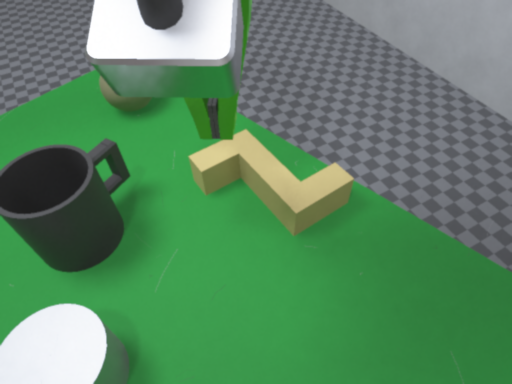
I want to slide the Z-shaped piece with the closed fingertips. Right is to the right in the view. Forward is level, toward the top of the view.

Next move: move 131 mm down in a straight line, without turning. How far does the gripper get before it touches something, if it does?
About 117 mm
